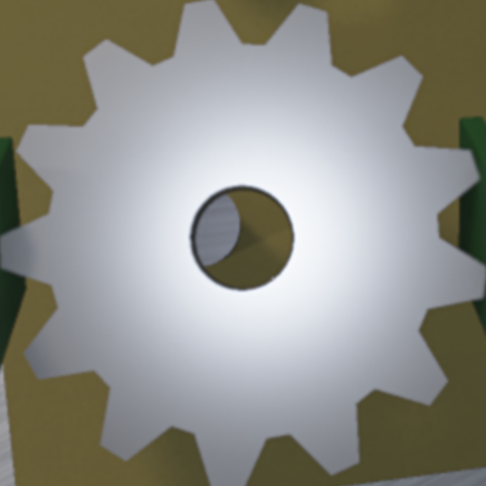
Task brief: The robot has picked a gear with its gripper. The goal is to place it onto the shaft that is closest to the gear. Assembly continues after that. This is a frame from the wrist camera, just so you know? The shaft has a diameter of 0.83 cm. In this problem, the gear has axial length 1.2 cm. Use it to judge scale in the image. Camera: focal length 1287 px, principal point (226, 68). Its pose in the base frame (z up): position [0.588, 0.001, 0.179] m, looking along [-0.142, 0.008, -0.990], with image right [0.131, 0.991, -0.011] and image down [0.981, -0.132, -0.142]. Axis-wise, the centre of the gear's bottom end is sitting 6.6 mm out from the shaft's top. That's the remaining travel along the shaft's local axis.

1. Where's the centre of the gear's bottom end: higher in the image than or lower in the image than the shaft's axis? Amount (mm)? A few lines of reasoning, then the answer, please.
Leading end at (244, 239), shaft at (198, 224)
Gap along the axis ≈ 6.6 mm
Pushed straight on, it lands at (244, 239)
Its miss has a component of 15.3 px down in the image
Scale that way ≈ 10.07 px/mm
Offset = 15.3 / 10.07 = 1.5 mm
So: 1.5 mm lower
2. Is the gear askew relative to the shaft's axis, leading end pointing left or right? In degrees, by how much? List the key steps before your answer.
Leading end at (244, 239)
10 mm back along its center line: (242, 237)
If it were straight, that would be at (244, 237)
The difference has a component of 2.0 px left
At about 11.46 px/mm, that's 2.0 / 11.46 = 0.2 mm
Its rear end leans asin(0.2 / 10) = 1° that way, so its leading end points right
So: 1° right
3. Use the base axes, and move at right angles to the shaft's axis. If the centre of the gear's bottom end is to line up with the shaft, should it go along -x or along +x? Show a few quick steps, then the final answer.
Move right ≈ -4.6 mm, along [0.13, 0.99, 0.00]
Move down in the image ≈ -1.5 mm, along [0.99, -0.13, 0.00]
x: -4.6 × 0.13 + -1.5 × 0.99 = -2.1 mm
So: -x
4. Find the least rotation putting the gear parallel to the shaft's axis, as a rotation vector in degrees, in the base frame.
[-1, 0, 0]
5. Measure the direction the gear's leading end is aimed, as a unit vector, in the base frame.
[0.00, 0.02, -1.00]
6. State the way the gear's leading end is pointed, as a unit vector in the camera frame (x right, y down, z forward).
[0.03, 0.14, 0.99]
